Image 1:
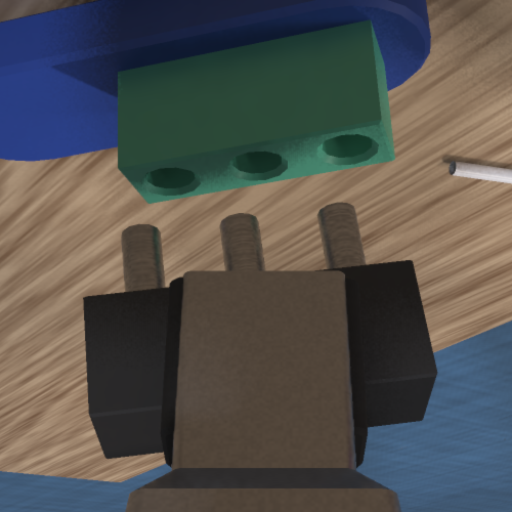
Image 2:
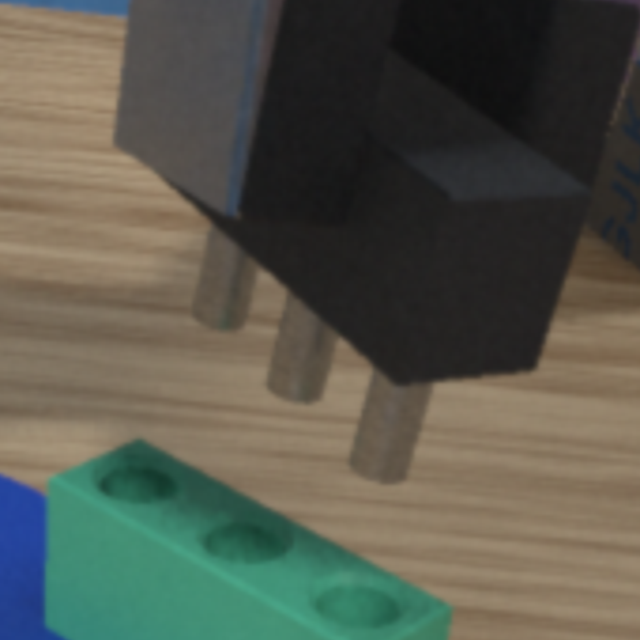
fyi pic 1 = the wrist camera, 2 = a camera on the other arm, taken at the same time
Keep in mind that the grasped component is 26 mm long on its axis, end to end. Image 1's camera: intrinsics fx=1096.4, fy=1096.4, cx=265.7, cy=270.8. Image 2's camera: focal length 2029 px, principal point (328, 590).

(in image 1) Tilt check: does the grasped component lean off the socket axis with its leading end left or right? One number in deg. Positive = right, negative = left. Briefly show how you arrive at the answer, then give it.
Leading end at (239, 223)
10 mm back along its center line: (248, 295)
If it were straight, that would be at (242, 300)
The difference has a component of 6.2 px right
At about 8.49 px/mm, that's 6.2 / 8.49 = 0.7 mm
Its tail end leans asin(0.7 / 10) = 4° that way, so its leading end points left
Final answer: -4
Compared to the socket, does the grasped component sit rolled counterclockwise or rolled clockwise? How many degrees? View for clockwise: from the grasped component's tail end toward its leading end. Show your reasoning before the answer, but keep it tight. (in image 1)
Across its leading end, its midline runs from (122, 236) to (353, 211)
Matched to the socket, that would run from (130, 252) to (351, 194)
So it's rolled about 16° clockwise
Final answer: 16° clockwise
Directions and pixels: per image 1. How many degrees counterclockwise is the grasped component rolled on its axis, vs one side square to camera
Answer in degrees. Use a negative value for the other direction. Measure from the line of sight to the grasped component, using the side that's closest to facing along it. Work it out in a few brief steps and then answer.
Across its leading end, its midline runs from (122, 236) to (353, 211)
Square to the camera, that would run from (123, 239) to (354, 208)
So it's rolled about 3° clockwise
Final answer: -3
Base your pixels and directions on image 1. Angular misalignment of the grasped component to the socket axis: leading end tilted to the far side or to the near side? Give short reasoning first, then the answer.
Leading end at (239, 223)
10 mm back along its center line: (248, 295)
If it were straight, that would be at (242, 300)
The difference has a component of 3.7 px to the near side
At about 3.15 px/mm, that's 3.7 / 3.15 = 1.2 mm
Its tail end leans asin(1.2 / 10) = 7° that way, so its leading end points to the far side
Final answer: far side
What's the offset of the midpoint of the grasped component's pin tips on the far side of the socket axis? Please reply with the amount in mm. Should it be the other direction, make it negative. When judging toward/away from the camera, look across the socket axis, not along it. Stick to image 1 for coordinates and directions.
-5.6
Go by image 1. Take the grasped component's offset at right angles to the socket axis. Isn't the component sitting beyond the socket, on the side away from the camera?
No
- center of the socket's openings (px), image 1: (257, 166)
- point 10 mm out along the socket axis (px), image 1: (261, 235)
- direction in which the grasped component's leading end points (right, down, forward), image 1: [-0.13, -0.86, 0.50]
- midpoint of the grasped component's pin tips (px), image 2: (294, 389)
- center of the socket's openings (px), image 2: (244, 536)
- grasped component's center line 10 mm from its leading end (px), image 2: (323, 276)
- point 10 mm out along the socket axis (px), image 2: (253, 427)
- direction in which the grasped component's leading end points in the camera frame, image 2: [-0.23, 0.82, 0.53]
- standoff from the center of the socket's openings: 10.8 mm
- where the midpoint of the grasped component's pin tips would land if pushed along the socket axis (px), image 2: (283, 505)
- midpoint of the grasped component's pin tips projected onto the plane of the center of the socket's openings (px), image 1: (235, 146)
